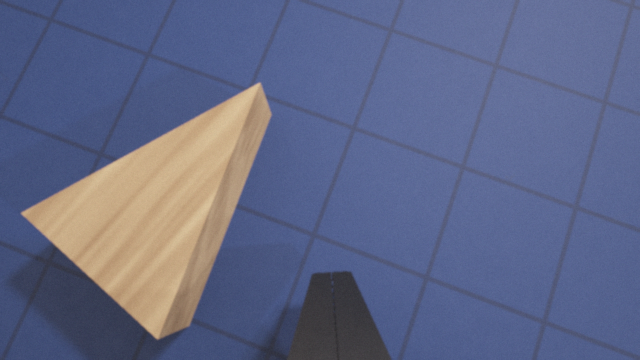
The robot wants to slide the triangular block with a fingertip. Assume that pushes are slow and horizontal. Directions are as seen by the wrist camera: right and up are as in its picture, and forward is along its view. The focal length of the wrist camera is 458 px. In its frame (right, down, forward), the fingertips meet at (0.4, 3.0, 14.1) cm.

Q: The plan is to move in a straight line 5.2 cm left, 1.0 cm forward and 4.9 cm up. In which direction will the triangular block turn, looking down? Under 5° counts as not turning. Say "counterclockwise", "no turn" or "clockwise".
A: counterclockwise

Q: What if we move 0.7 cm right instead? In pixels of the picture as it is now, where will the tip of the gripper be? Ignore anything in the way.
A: (355, 276)

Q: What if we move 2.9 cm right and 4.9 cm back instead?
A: (484, 327)

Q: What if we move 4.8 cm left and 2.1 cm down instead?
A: (176, 343)

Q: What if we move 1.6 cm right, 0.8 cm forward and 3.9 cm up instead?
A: (380, 152)
